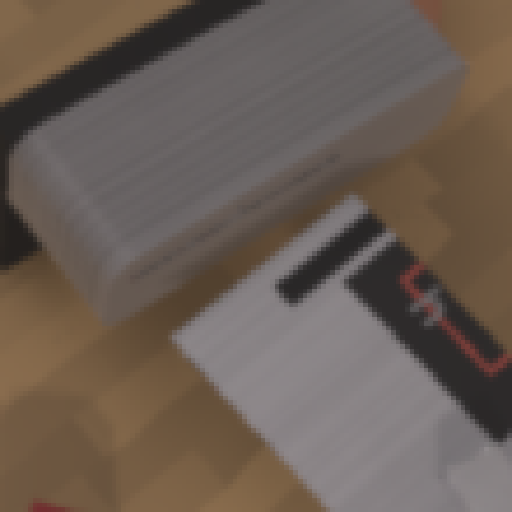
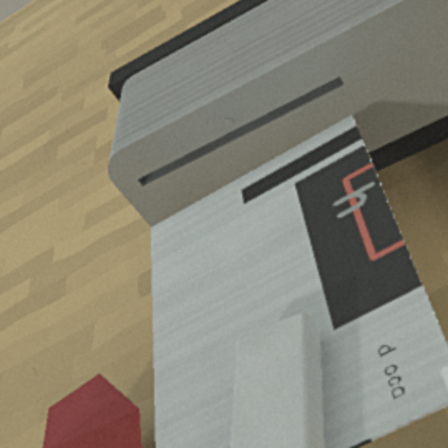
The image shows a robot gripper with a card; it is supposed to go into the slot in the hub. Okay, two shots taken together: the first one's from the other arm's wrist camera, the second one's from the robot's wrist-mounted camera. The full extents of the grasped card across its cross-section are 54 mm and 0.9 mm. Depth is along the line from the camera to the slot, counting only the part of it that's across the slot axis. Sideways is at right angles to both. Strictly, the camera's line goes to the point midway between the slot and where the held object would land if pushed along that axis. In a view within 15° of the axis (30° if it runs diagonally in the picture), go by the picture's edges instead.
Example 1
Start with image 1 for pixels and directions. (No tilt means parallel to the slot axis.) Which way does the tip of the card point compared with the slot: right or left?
Left
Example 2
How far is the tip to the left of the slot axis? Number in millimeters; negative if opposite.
1.8
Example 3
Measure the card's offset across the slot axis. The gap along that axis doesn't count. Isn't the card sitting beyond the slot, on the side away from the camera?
Yes
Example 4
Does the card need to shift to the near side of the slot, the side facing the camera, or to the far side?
near
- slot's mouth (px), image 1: x=237, y=216
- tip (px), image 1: x=264, y=263
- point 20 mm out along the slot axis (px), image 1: x=295, y=289
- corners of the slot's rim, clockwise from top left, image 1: x=131, y=278, x=339, y=153, x=337, y=158, x=130, y=283
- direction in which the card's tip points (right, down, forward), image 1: [-0.64, -0.74, 0.23]
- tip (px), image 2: x=249, y=174
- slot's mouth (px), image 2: x=236, y=133
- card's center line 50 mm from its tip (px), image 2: x=276, y=316
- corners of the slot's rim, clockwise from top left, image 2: x=137, y=179, x=339, y=76, x=344, y=84, x=143, y=186
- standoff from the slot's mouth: 10.4 mm
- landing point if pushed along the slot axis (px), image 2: x=248, y=148
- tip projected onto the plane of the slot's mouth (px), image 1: x=234, y=226
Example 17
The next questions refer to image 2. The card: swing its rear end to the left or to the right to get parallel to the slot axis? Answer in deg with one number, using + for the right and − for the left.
-5.0
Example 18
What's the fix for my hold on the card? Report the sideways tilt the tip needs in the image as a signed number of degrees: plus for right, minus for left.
5.0°
